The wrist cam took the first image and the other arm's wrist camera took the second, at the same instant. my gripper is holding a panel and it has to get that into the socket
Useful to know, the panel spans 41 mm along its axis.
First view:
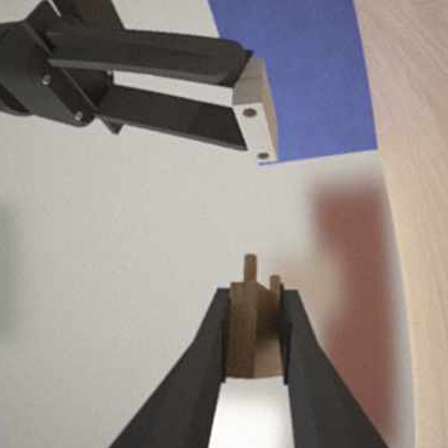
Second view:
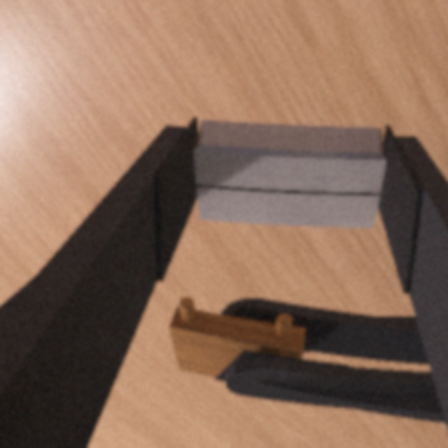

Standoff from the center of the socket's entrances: 0.049 m
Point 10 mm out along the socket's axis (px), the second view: (285, 235)
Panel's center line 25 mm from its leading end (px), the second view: (238, 350)

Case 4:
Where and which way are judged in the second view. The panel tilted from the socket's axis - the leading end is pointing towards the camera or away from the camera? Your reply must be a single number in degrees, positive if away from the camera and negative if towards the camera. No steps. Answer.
0.6

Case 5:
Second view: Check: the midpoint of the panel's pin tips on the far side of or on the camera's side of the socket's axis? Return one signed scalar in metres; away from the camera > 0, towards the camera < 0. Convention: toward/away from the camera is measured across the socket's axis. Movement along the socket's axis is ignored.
0.002
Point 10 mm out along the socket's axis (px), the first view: (257, 157)
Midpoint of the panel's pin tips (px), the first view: (264, 266)

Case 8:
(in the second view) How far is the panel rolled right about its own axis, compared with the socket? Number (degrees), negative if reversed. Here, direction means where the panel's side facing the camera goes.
-8.4
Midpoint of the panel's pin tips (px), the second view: (234, 310)
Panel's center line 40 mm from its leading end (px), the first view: (261, 373)
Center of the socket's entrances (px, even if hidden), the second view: (287, 210)

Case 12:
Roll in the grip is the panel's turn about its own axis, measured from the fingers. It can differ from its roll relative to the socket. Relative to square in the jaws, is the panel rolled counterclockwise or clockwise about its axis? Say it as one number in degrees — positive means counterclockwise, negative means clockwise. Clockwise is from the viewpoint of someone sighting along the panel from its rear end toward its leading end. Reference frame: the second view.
18.5
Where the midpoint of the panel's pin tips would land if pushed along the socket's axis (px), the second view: (230, 204)
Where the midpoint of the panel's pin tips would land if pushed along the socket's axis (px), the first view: (264, 154)
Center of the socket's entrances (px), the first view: (257, 136)

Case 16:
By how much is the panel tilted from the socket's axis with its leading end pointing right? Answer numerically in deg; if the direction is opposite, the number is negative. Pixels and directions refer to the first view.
0.7

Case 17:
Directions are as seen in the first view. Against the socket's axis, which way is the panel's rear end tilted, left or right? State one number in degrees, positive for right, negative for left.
-0.7
